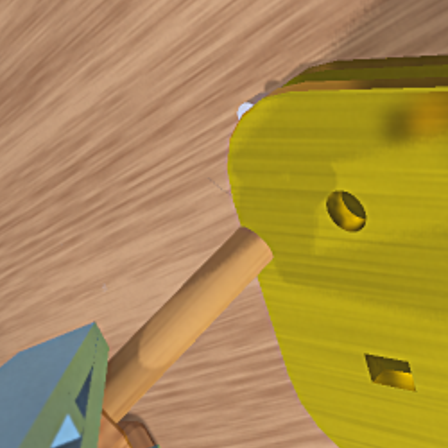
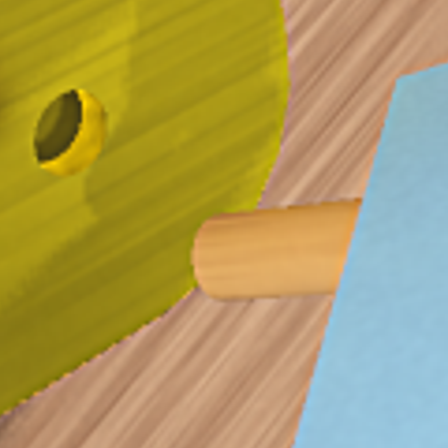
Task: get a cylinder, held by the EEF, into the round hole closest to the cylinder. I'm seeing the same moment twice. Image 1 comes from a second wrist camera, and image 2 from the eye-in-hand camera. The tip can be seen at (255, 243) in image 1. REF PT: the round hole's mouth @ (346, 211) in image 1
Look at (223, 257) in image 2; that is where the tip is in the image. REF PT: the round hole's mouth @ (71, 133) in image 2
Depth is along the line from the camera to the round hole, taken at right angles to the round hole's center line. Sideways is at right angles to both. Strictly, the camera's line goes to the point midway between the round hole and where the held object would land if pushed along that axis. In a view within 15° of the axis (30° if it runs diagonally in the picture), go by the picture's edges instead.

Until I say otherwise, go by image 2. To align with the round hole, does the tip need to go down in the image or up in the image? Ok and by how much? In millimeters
Up, 2.7 mm
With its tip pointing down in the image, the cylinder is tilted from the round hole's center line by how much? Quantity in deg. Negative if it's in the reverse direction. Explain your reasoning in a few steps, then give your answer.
Tip at (223, 257)
10 mm back along its center line: (319, 248)
If it were straight, that would be at (308, 302)
The difference has a component of 53.4 px up in the image
At about 15.79 px/mm, that's 53.4 / 15.79 = 3.4 mm
Its back end leans asin(3.4 / 10) = 20° that way, so its tip points down in the image
Answer: 20
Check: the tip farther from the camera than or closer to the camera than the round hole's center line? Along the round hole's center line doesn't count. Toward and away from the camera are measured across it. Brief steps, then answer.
Image 2: tip at (223, 257), round hole at (71, 133)
Image 1: tip at (255, 243), round hole at (346, 211)
Let g be the gap along the axis, d the offset away from image 2's camera, and s the offset downward in image 2
s ≈ 2.7 mm
In image 2 it looks 13.7 mm out along the axis: 0.58 g + 0.82 d - 0.01 s = 13.7
In image 1 it looks -4.5 mm across the axis (down is positive): -0.99 d - 0.12 s = -4.5
Solving: g = 17.7 mm, d = 4.2 mm
Answer: Farther
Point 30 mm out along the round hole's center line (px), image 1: (210, 329)
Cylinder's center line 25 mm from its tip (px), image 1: (116, 387)
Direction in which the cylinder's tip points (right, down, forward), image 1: [0.66, -0.65, 0.37]
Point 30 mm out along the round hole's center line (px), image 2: (303, 251)
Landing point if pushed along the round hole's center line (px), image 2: (93, 186)
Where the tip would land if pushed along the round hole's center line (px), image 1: (332, 180)
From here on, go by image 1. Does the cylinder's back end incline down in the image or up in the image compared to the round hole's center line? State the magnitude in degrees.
Down, 6°
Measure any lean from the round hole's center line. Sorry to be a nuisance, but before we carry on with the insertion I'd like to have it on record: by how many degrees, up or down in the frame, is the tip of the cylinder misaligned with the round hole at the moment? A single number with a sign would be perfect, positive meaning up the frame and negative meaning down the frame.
+6°
